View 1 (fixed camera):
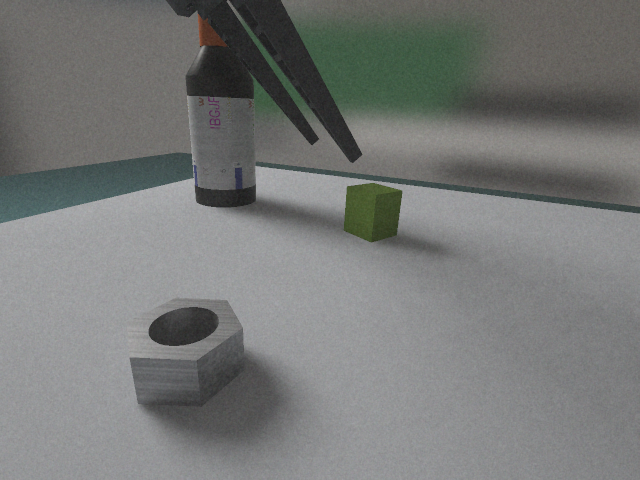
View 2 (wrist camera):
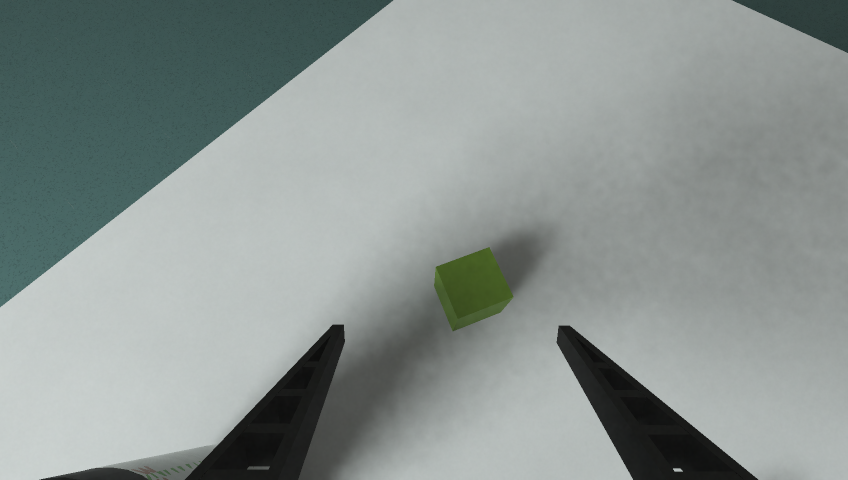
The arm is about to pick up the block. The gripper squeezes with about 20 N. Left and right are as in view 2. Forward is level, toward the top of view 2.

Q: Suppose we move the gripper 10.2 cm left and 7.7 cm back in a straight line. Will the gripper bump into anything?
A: Yes.
